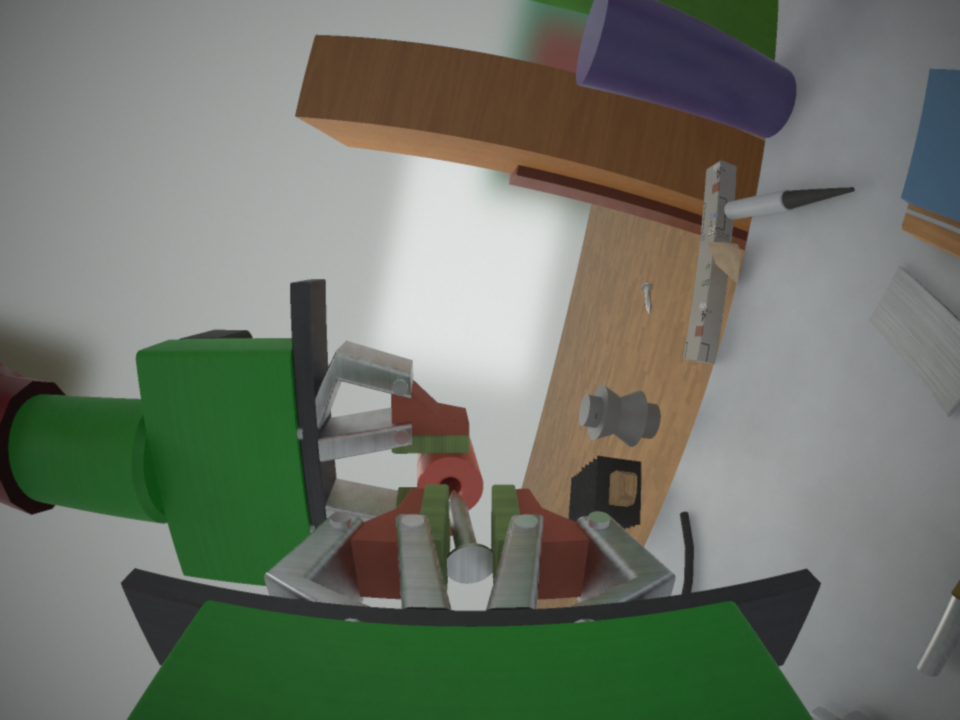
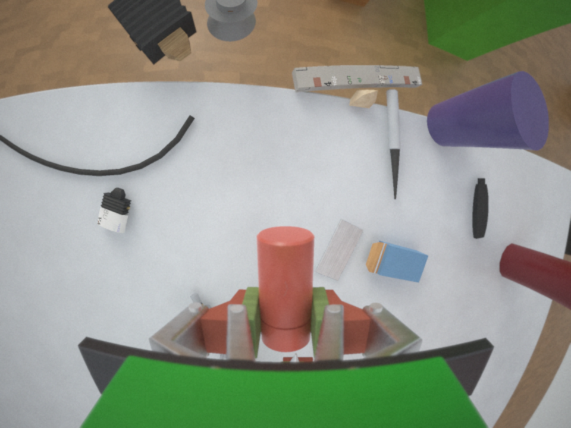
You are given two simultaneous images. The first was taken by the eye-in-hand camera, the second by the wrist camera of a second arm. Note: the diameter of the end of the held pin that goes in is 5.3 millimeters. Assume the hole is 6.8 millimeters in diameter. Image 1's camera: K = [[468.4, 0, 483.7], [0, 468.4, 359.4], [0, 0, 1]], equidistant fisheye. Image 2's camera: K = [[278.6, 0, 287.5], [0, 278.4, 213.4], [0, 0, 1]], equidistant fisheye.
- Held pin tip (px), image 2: (295, 354)

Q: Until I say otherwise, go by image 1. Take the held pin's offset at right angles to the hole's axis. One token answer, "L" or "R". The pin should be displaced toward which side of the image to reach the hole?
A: L

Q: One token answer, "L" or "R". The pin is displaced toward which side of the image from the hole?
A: R
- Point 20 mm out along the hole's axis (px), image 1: (455, 522)
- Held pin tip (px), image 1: (453, 491)
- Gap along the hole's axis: 0.0101 m
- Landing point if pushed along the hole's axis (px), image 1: (450, 475)

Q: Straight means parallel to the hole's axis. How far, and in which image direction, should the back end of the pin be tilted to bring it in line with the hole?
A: 2° to the left

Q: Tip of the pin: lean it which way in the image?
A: Right

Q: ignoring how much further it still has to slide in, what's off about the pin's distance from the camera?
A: it's too close

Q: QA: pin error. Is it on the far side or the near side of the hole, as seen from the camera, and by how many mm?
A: Near side, 4.3 mm
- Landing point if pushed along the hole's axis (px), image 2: (296, 336)
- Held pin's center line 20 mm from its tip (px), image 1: (463, 534)

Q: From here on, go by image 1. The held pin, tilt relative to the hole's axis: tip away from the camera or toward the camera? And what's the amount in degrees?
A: Toward, 5°

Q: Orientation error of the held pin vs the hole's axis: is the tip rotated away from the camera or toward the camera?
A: Toward
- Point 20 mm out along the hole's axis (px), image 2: (286, 369)
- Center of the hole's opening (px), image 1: (450, 488)
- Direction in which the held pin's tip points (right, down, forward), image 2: [0.09, -0.95, -0.28]
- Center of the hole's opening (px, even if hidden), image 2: (285, 337)

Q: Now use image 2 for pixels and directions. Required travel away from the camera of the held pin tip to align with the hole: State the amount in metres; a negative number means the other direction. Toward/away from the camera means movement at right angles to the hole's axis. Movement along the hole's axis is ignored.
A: -0.0002
